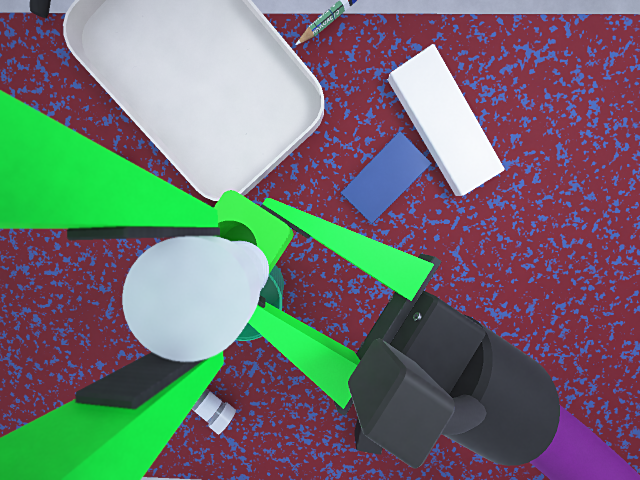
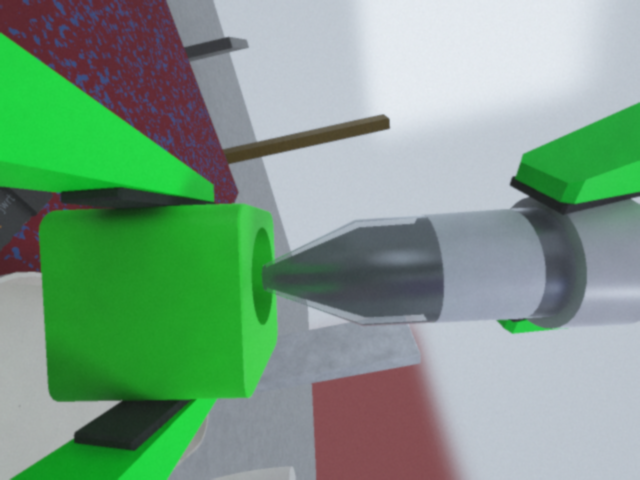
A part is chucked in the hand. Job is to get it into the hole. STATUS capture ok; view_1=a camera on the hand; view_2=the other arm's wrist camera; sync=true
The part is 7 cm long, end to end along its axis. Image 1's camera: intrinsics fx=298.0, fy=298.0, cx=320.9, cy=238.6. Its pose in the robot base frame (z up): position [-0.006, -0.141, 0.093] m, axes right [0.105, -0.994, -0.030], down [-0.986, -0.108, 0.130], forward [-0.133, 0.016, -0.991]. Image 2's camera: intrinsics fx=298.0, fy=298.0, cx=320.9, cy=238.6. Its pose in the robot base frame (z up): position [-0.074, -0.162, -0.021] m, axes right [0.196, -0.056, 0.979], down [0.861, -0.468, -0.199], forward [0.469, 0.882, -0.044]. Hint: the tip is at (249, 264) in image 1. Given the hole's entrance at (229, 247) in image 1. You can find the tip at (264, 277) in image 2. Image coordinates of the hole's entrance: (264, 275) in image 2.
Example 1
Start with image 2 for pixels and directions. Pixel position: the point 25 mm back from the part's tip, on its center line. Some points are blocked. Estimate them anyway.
(379, 270)
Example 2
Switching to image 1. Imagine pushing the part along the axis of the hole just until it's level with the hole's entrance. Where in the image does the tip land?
(250, 264)
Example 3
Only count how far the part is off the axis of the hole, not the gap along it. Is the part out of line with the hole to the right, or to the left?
right
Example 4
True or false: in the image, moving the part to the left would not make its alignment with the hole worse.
True
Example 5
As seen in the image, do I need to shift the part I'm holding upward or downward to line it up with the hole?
upward
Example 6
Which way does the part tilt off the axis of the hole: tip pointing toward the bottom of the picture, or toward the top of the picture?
up
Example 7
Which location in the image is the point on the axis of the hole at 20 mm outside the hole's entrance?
(216, 248)
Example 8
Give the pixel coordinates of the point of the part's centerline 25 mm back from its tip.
(236, 271)
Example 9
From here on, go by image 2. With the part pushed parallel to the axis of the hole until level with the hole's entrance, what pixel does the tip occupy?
(251, 277)
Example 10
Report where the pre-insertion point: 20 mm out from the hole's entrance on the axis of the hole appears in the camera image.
(341, 272)
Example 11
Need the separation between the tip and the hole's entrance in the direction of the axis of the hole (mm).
2.9
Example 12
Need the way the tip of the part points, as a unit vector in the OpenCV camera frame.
[-1.00, 0.07, 0.05]
